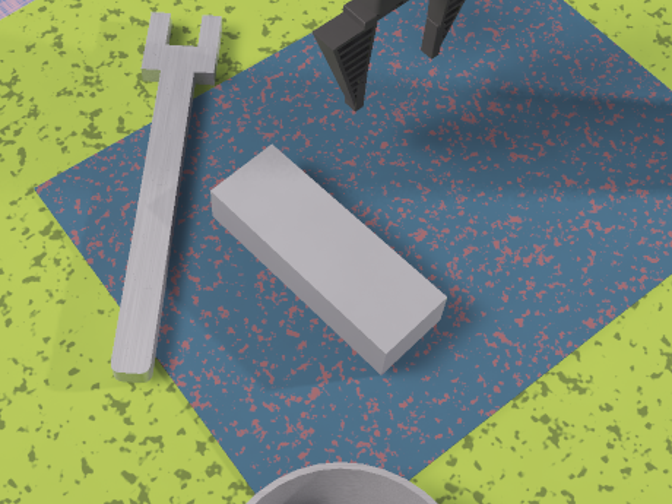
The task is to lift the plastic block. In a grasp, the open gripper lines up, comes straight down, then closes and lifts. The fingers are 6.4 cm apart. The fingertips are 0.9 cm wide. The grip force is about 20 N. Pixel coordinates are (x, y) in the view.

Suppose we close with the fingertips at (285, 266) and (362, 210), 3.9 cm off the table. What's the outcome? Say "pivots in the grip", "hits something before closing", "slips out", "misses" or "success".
misses
